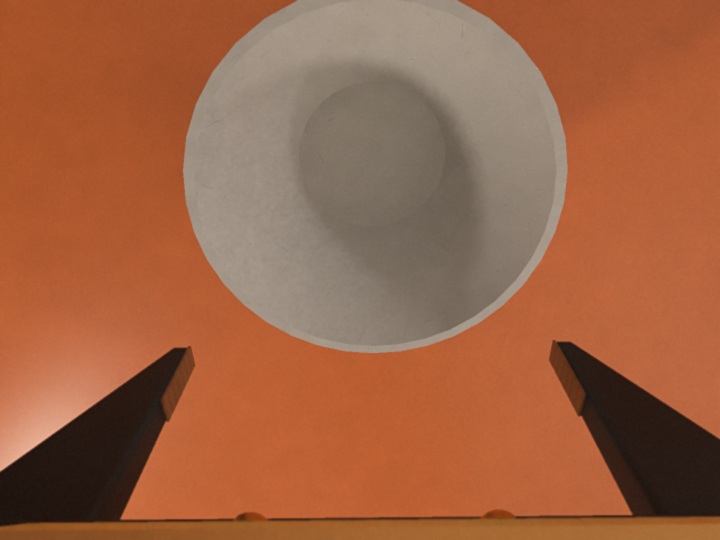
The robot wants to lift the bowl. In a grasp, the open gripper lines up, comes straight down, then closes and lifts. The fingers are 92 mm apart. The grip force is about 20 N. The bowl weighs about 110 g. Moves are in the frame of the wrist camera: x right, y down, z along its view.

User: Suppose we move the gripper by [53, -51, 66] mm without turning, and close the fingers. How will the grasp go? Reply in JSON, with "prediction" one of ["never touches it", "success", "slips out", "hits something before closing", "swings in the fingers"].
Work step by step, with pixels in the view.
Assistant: Open fingertips: [384, 195] and [619, 190]
Their height above the table: 23 mm
Way in: clear.
The fingers overlap it by 32 mm from their tips.
Width at the pads: 20 mm
Once gripped, the pads press on it about 20° from head-on.
Weight: about 110 g
Center of mass: [372, 174], 52 mm horizontally from the middle of where it's gripped
That's more twist than the pads can resist.
Answer: {"prediction": "swings in the fingers"}

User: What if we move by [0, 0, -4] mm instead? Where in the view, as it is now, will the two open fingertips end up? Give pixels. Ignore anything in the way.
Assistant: [188, 358] and [556, 352]

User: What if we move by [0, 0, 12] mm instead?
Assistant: [207, 348] and [534, 343]
